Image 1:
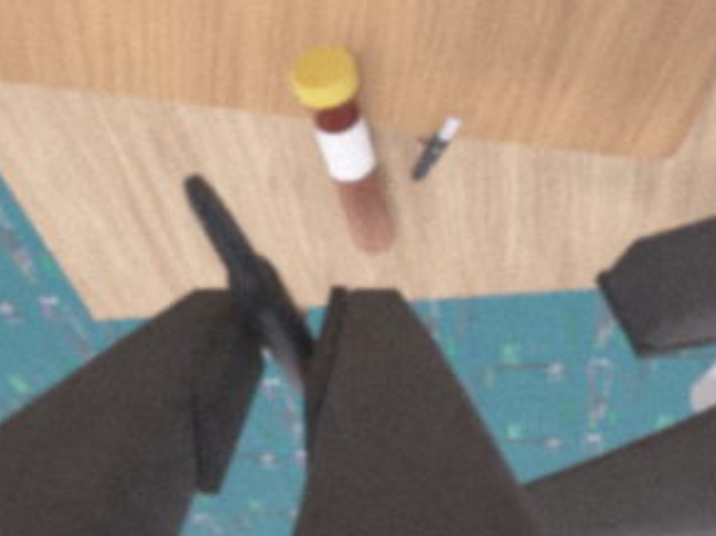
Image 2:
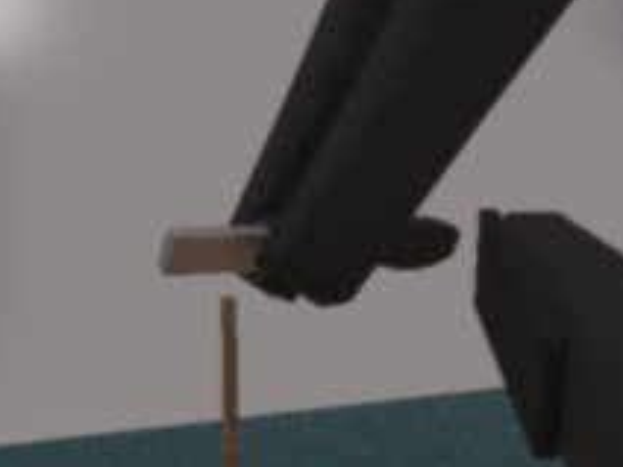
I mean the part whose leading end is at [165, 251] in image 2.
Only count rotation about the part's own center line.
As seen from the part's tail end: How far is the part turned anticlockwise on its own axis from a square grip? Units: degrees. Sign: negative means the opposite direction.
31.0

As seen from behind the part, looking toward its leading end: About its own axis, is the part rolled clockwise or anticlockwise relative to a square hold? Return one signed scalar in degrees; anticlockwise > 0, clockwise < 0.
31.0

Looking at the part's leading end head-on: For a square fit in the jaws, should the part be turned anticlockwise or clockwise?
Anticlockwise
